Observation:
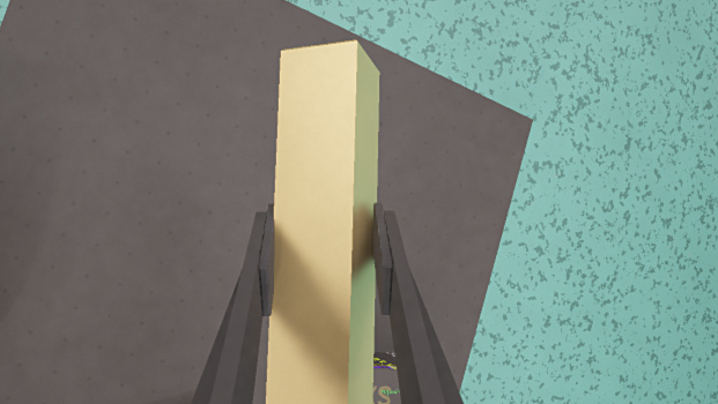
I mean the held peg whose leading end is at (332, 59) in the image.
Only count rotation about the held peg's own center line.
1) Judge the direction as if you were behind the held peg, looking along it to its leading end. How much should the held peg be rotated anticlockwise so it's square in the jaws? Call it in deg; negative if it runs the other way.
-20
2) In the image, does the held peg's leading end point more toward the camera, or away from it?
Away
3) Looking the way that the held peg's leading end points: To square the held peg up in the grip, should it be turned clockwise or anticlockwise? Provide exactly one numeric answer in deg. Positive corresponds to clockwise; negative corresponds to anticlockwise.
20
